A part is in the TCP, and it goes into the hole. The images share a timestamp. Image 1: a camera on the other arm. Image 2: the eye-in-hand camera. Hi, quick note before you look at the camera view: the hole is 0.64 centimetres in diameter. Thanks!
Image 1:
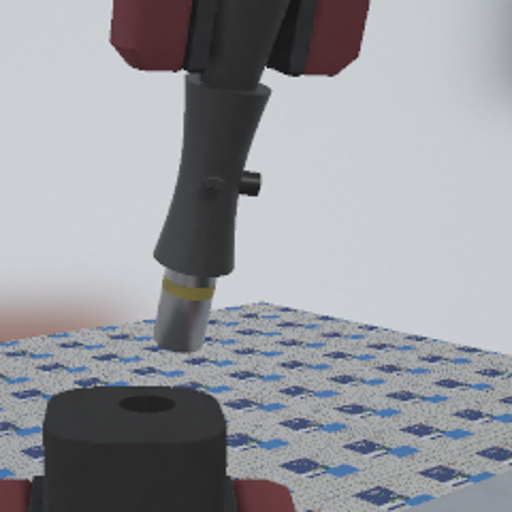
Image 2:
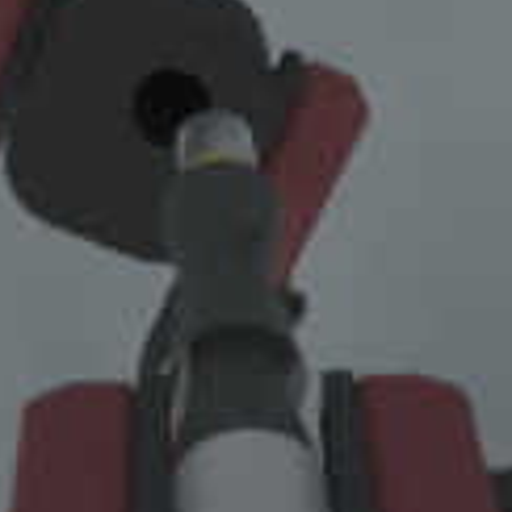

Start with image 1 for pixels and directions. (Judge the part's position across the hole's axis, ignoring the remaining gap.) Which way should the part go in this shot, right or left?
It should go left.
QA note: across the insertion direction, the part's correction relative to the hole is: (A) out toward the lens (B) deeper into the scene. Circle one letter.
A
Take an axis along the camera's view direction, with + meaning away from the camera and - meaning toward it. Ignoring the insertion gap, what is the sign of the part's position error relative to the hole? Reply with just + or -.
+
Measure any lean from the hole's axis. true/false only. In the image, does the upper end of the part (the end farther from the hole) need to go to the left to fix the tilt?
true
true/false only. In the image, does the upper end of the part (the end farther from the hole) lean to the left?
false
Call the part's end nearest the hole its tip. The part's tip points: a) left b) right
a
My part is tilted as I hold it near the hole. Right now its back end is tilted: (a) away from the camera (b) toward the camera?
b
